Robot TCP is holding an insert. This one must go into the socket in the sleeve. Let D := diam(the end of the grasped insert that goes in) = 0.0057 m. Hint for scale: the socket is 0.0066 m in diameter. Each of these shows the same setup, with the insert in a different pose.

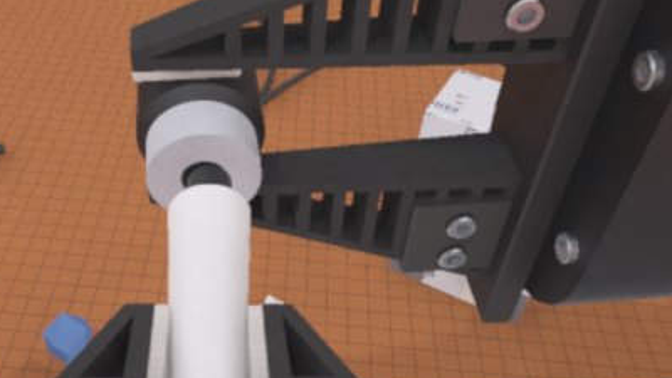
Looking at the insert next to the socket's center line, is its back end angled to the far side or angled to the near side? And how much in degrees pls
near side, 1 deg
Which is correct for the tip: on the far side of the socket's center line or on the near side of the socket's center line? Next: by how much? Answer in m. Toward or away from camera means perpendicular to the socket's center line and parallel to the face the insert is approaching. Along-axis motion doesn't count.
near side, 0.0046 m
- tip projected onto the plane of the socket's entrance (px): (207, 153)

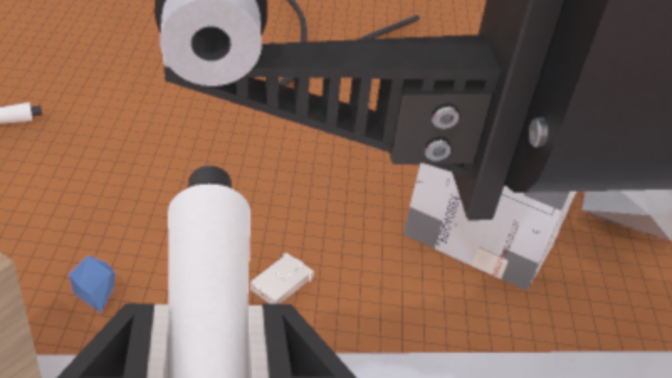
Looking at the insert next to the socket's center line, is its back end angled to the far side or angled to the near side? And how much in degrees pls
0 deg
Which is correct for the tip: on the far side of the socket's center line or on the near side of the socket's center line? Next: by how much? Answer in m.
0.0000 m
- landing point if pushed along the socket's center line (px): (211, 44)

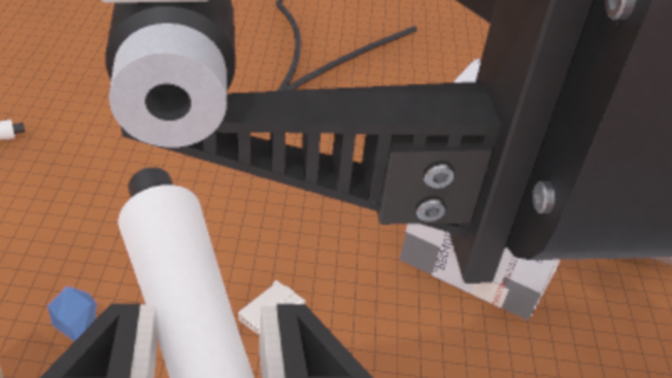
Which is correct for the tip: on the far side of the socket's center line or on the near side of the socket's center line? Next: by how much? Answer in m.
far side, 0.0029 m
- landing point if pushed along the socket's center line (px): (154, 117)

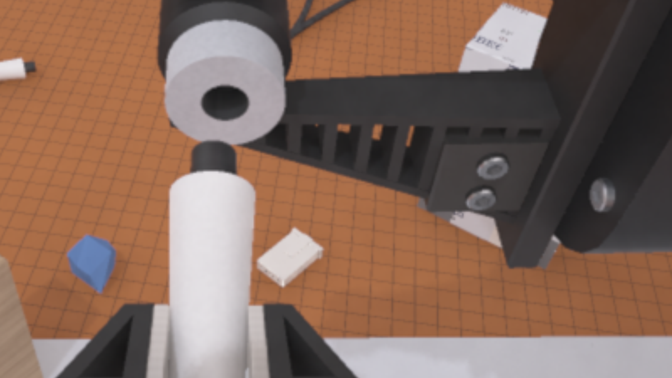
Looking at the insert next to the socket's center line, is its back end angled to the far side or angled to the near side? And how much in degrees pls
far side, 9 deg
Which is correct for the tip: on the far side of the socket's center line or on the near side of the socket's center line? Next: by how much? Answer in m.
near side, 0.0012 m
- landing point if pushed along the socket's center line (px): (214, 96)

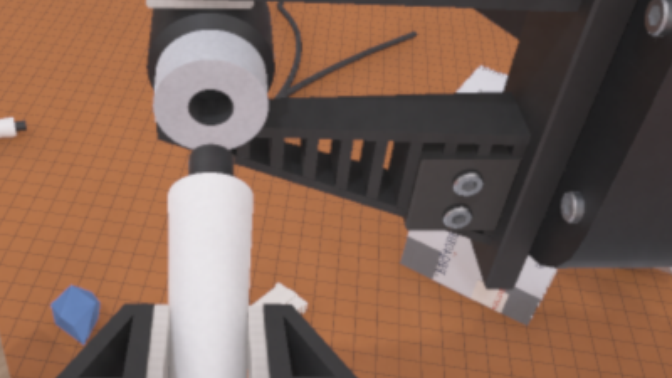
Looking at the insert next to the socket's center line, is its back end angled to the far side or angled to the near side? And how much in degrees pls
far side, 12 deg
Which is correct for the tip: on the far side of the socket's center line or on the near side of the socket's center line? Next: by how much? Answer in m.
near side, 0.0027 m
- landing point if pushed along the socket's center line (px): (211, 92)

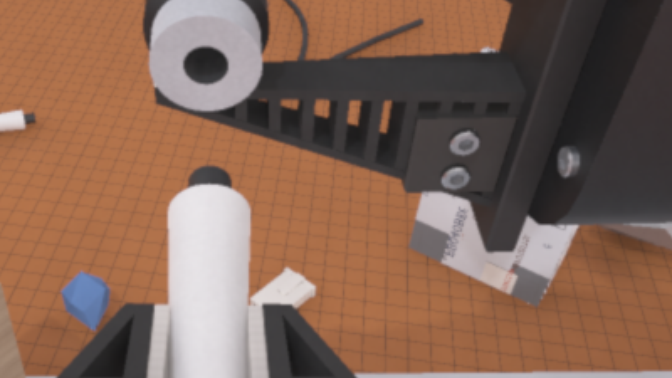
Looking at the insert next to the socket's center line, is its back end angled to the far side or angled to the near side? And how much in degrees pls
0 deg
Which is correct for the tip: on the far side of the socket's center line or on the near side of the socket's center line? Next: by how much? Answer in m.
far side, 0.0051 m
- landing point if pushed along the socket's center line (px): (210, 94)

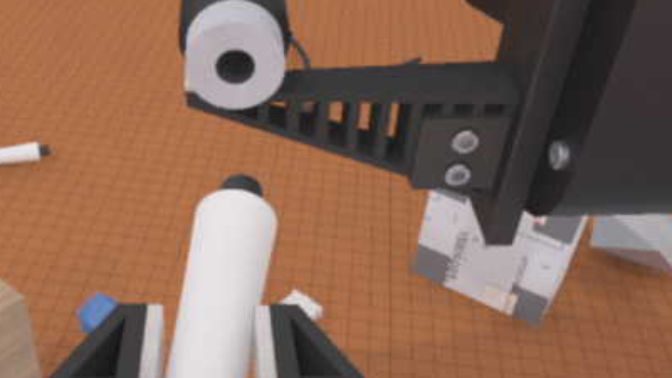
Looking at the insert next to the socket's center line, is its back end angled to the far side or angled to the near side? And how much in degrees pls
near side, 1 deg
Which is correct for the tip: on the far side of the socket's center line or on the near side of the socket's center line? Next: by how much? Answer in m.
0.0000 m
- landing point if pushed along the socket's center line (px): (237, 67)

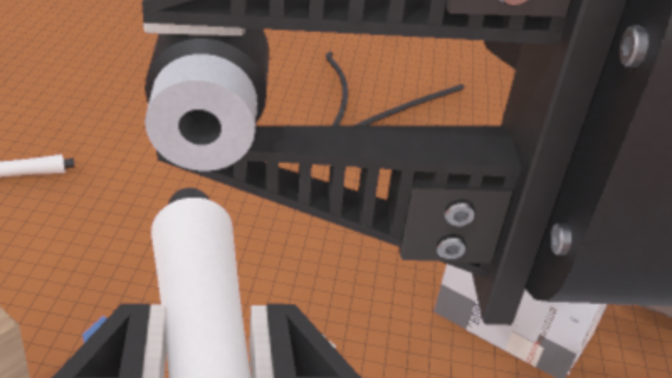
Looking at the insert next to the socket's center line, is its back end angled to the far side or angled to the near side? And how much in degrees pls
near side, 8 deg
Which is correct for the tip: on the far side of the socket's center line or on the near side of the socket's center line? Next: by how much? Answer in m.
far side, 0.0016 m
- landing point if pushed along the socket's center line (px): (200, 136)
